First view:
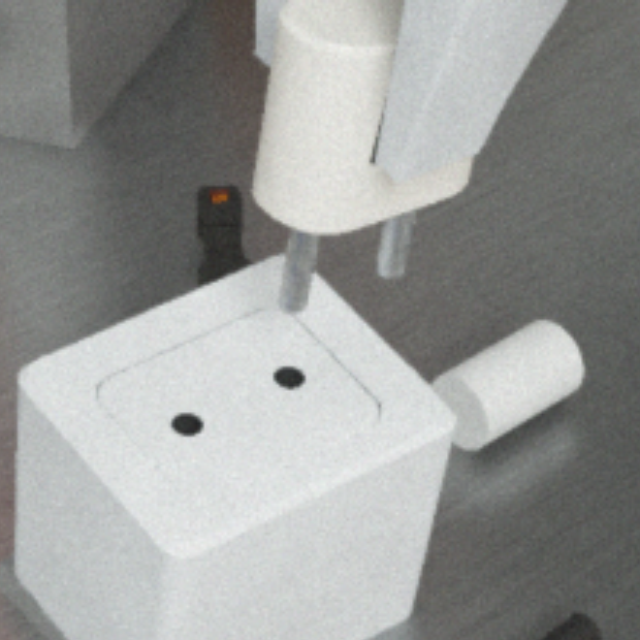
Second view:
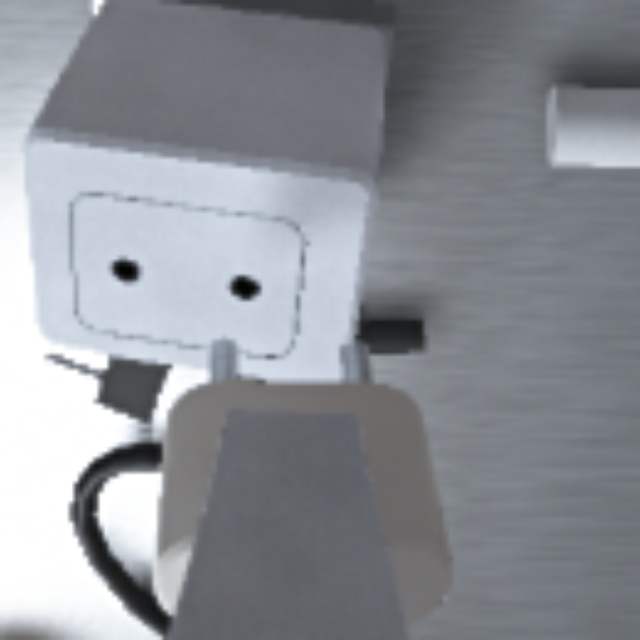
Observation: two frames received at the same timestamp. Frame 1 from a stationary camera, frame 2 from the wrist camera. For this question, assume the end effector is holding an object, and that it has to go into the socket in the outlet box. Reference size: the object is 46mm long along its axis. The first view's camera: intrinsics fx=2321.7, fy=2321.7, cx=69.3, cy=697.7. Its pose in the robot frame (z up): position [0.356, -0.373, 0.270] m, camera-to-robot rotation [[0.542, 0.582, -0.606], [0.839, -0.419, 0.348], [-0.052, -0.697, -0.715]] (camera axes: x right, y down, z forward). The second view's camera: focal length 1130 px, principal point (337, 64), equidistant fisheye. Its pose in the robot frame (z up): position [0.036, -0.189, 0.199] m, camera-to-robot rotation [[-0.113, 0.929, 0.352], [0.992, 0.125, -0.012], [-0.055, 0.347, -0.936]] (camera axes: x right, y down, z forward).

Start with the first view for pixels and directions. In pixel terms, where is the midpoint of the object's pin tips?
(340, 290)

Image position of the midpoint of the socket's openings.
(238, 400)

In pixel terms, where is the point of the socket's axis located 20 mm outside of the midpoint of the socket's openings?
(251, 303)

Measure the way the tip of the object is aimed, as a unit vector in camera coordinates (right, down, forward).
[-0.08, 0.72, 0.69]

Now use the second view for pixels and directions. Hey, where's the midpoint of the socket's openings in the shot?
(185, 279)

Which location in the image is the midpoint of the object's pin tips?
(289, 349)

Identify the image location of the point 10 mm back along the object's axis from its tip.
(292, 392)

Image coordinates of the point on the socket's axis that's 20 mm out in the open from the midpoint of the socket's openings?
(160, 367)

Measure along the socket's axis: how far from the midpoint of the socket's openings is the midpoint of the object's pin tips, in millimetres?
13.3 mm

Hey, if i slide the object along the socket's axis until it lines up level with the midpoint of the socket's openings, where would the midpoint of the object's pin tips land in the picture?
(298, 291)

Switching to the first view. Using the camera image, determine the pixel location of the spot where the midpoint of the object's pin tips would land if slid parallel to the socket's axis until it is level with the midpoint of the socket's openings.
(330, 353)

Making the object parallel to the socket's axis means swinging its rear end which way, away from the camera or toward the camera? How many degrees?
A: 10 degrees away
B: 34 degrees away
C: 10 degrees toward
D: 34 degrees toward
C

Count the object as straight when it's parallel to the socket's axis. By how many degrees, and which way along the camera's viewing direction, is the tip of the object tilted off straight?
10° toward the camera

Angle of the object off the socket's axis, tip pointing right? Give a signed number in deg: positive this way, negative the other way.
-1

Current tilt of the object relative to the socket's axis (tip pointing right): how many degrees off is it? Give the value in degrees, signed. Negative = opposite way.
-1

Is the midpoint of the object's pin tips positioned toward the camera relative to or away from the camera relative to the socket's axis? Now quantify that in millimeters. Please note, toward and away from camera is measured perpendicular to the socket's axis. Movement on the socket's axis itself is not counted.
Away, 12.7 mm

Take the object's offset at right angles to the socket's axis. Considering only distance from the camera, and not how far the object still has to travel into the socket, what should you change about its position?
Move it closer to the camera

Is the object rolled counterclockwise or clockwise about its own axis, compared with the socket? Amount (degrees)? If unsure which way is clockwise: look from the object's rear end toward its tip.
Counterclockwise, 2 degrees
